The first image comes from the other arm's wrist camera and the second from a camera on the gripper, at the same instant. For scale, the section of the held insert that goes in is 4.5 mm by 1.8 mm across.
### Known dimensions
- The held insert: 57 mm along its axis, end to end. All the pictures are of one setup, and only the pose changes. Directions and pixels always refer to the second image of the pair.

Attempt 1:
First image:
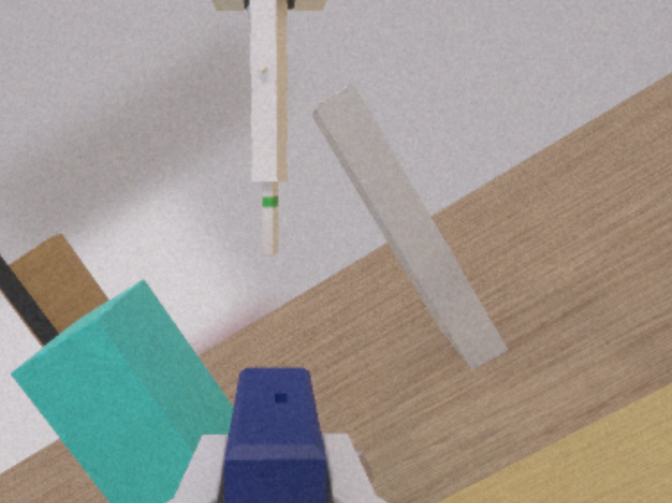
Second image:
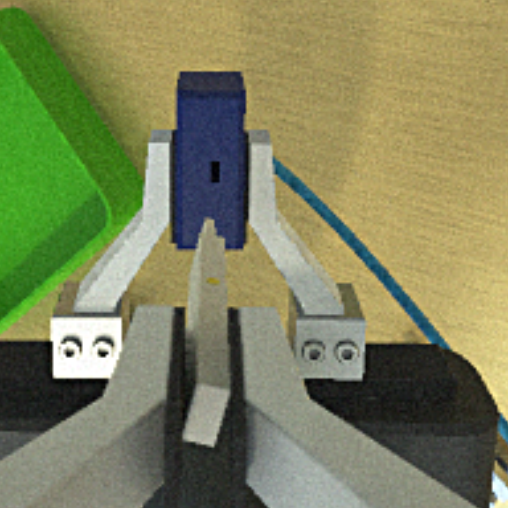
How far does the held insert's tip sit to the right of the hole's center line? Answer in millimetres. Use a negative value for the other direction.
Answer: -1.7

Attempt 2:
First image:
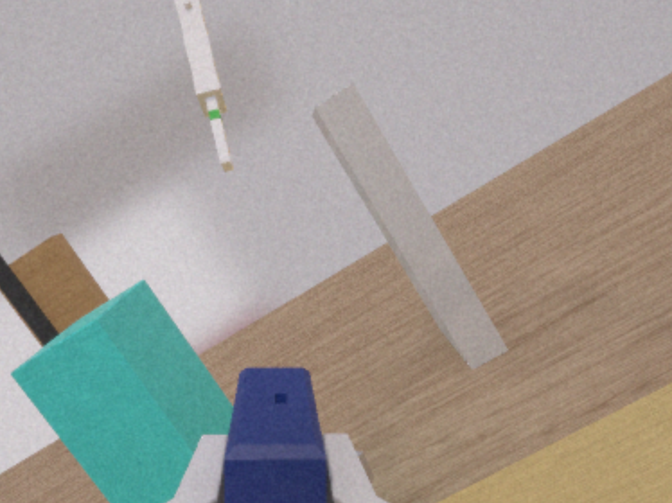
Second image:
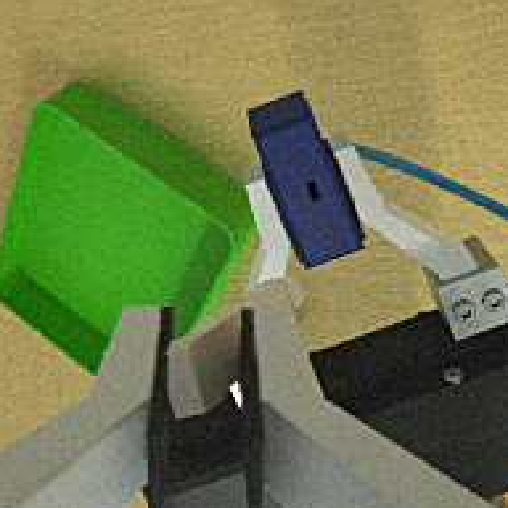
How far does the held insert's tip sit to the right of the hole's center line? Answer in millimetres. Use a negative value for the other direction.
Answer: -9.2

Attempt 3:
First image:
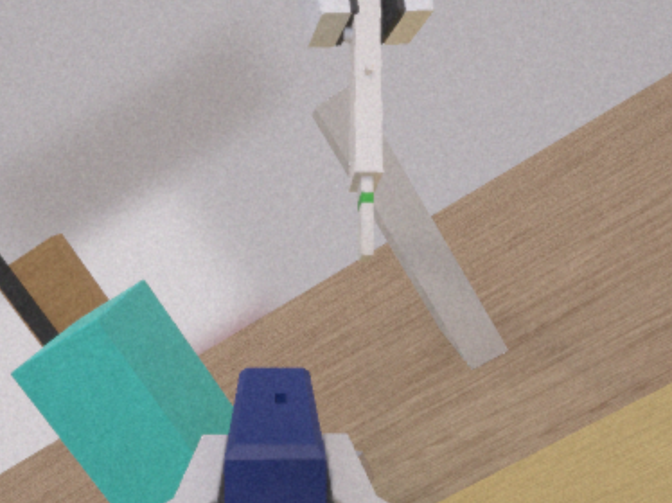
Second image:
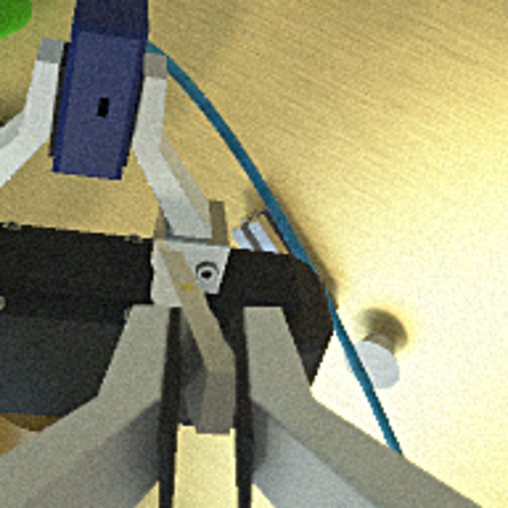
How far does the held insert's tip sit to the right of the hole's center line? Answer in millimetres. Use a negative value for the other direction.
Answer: 11.3

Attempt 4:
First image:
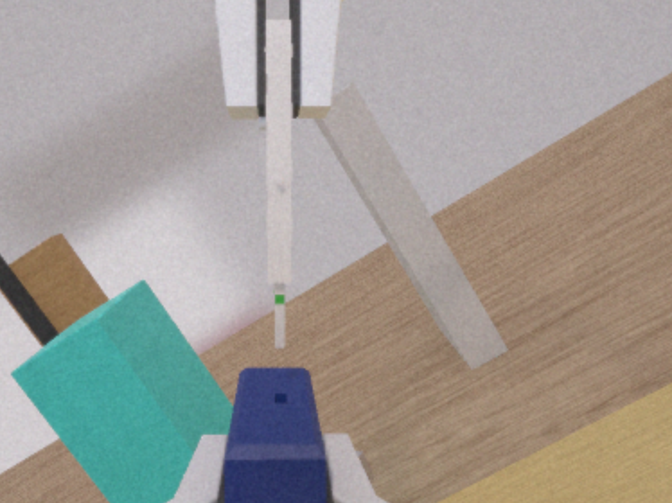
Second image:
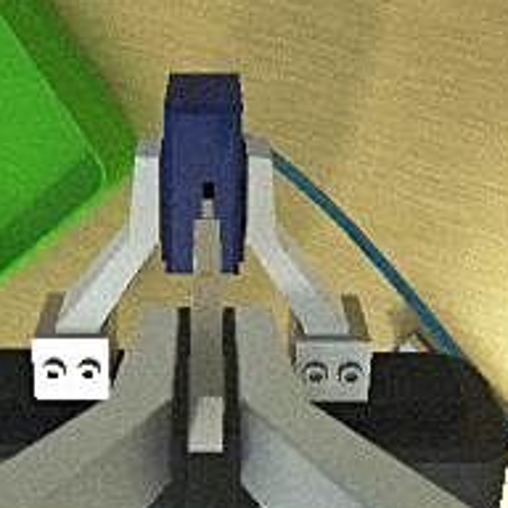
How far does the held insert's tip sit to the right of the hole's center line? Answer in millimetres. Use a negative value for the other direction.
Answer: -0.1
